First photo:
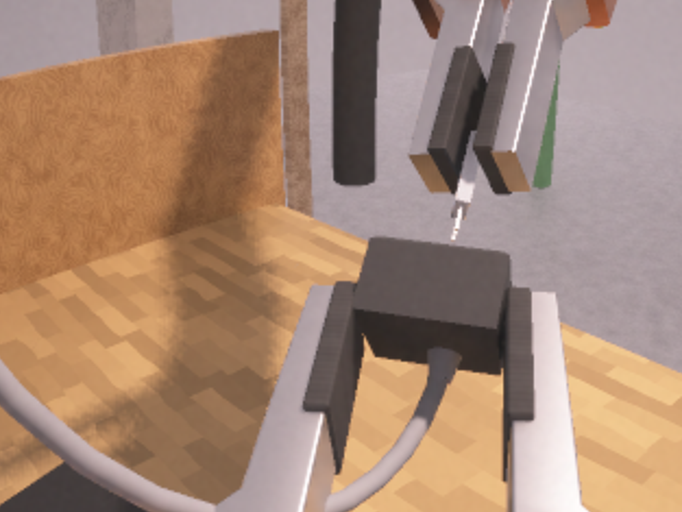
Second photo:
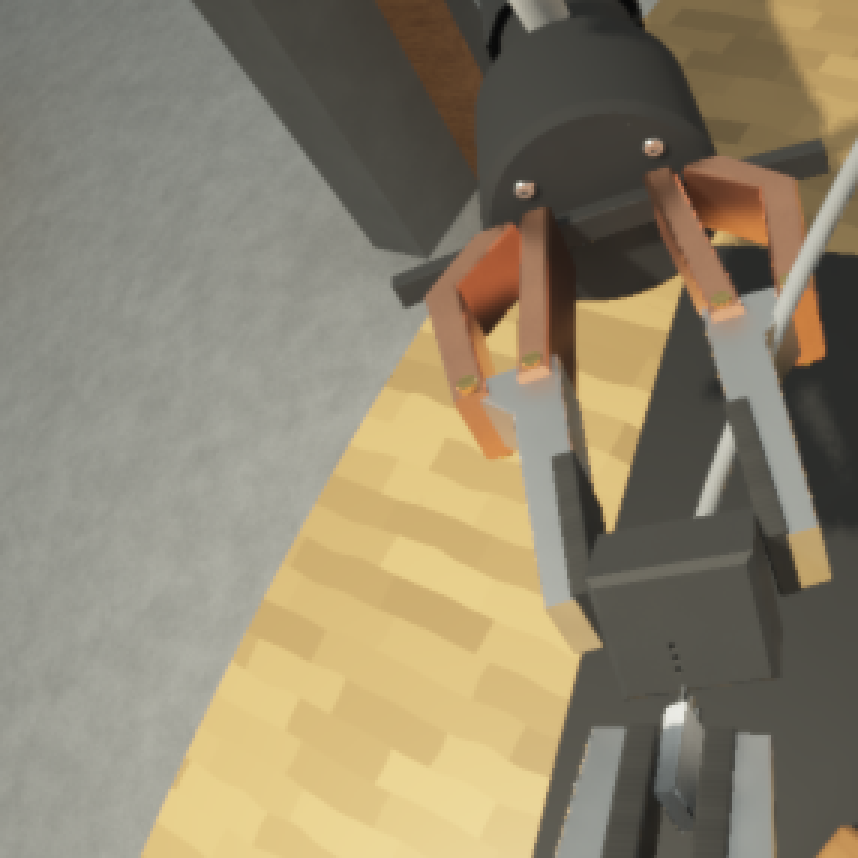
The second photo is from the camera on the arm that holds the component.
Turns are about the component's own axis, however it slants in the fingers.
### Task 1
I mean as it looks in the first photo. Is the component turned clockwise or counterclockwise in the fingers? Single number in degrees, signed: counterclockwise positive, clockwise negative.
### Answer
-26.4
